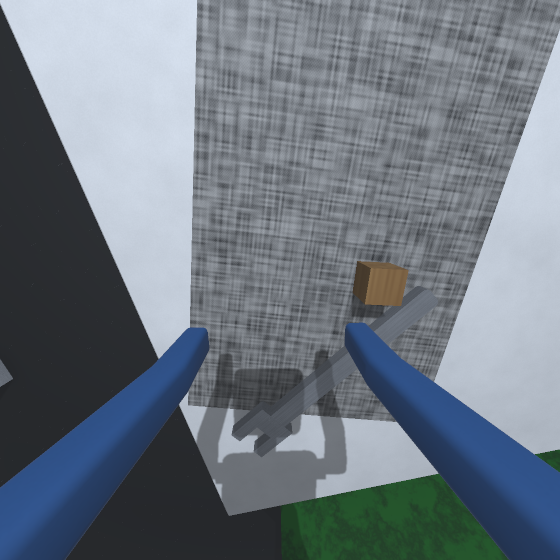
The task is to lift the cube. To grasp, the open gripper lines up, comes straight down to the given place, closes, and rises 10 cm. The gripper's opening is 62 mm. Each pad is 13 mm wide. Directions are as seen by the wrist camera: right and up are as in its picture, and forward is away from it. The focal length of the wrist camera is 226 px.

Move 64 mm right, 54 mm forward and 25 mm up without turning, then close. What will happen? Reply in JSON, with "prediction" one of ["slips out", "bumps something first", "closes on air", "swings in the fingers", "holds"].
{"prediction": "holds"}
